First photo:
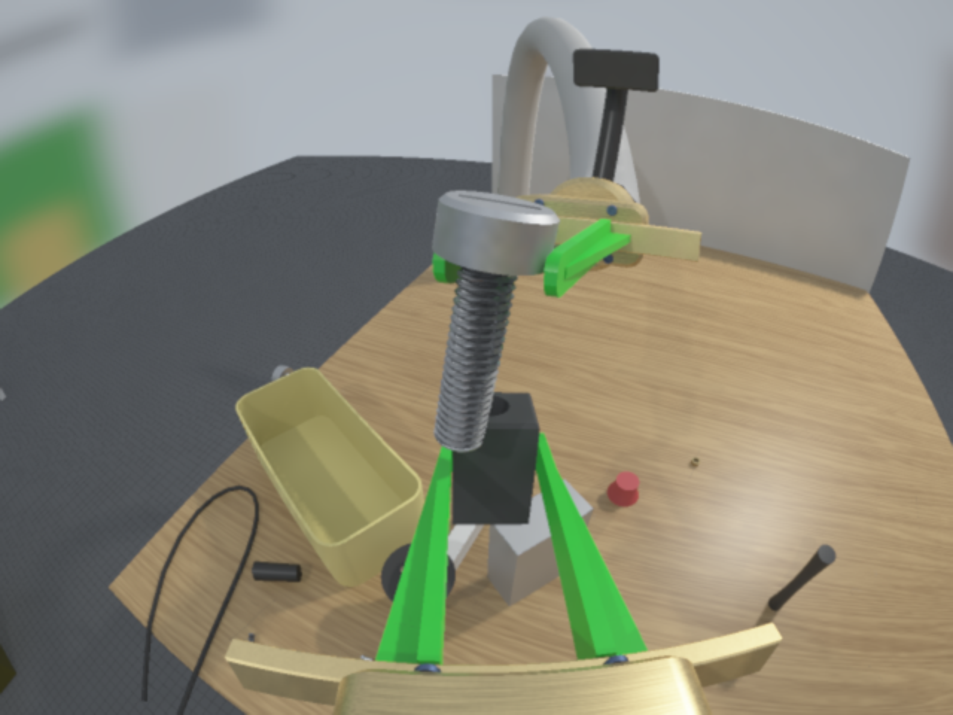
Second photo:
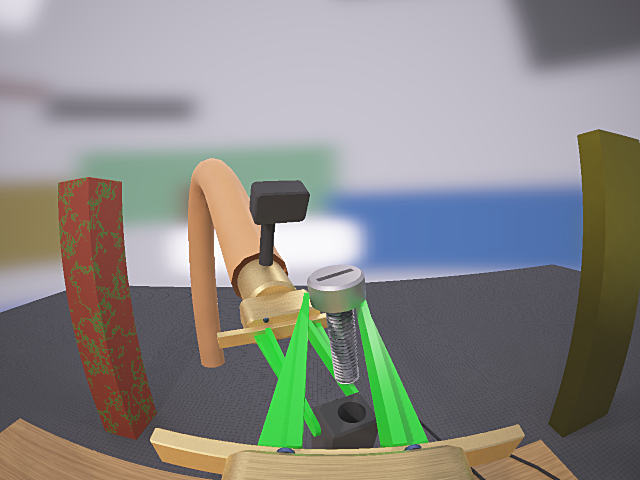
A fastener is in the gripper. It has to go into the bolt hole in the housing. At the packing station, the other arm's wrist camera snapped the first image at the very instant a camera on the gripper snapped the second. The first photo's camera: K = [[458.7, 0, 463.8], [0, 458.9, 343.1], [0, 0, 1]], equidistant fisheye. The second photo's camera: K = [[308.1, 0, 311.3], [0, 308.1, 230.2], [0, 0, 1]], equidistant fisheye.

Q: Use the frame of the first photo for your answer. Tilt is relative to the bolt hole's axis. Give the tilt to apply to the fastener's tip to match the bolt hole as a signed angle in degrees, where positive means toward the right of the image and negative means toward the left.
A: +8°

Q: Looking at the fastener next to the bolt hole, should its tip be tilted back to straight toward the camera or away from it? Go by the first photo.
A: Its tip should be tilted back toward the camera.

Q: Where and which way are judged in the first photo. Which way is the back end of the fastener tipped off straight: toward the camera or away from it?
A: The back end is tipped toward the camera.

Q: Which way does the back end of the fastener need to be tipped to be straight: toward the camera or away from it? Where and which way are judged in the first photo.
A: The back end needs to be tipped away from the camera.

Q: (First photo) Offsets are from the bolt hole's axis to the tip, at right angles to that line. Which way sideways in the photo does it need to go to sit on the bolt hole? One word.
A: right

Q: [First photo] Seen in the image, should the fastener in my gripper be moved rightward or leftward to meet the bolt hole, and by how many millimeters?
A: Rightward, 9.4 mm

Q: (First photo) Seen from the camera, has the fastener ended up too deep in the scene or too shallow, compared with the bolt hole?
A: Too shallow
